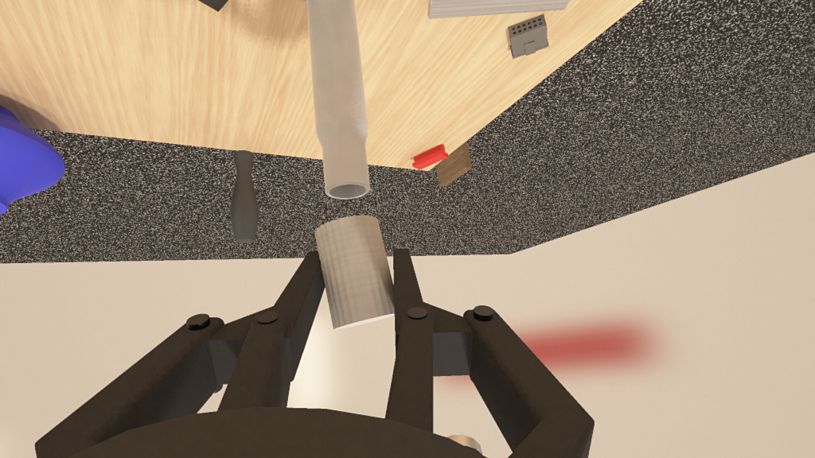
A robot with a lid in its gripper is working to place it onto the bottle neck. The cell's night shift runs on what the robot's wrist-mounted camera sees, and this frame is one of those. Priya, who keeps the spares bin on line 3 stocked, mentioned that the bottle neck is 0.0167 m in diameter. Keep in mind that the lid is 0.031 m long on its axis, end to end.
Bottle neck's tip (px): (347, 191)
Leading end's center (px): (346, 226)
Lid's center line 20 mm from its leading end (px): (359, 285)
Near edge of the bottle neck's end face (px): (347, 182)
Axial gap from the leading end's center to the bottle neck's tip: 17.4 mm
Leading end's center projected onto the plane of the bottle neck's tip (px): (342, 178)
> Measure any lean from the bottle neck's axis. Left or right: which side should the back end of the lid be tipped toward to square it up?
Left
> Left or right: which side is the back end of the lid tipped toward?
Right
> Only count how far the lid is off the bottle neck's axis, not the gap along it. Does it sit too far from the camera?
No.
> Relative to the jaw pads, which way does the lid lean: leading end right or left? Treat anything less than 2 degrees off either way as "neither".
Left
